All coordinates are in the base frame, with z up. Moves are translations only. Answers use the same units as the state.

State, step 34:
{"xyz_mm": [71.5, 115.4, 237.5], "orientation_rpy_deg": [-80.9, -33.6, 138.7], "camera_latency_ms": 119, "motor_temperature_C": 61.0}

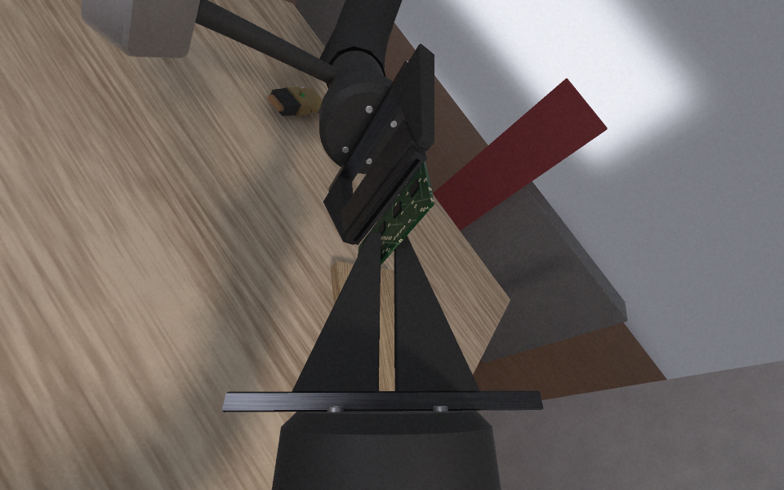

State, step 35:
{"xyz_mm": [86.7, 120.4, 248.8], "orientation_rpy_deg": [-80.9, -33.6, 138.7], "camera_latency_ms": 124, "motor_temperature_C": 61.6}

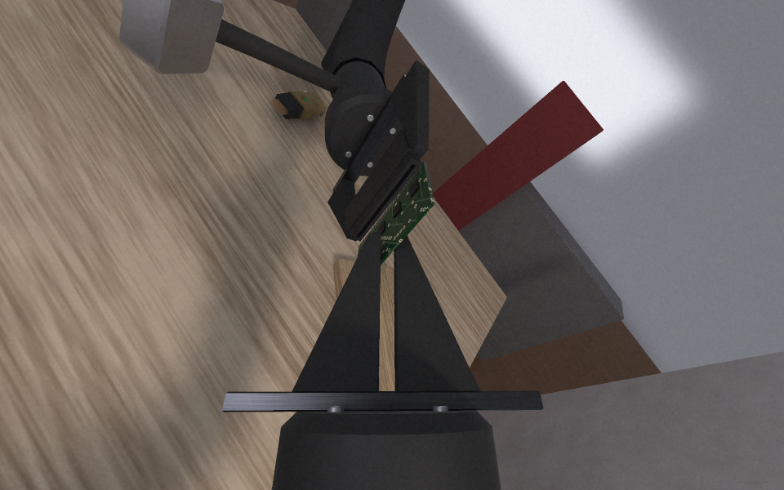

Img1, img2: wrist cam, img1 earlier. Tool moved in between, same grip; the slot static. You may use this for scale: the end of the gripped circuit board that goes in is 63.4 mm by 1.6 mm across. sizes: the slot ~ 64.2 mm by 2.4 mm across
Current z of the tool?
248.8

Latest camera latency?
124 ms

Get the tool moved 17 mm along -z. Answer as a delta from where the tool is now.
[0.0, 0.0, -17.0]
